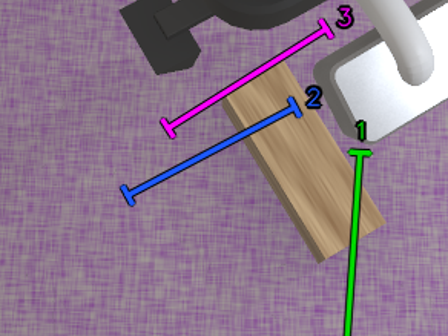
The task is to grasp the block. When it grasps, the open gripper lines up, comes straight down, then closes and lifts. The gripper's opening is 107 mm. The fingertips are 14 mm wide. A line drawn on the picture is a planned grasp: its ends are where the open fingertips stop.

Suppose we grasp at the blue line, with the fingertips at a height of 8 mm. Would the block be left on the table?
Yes.
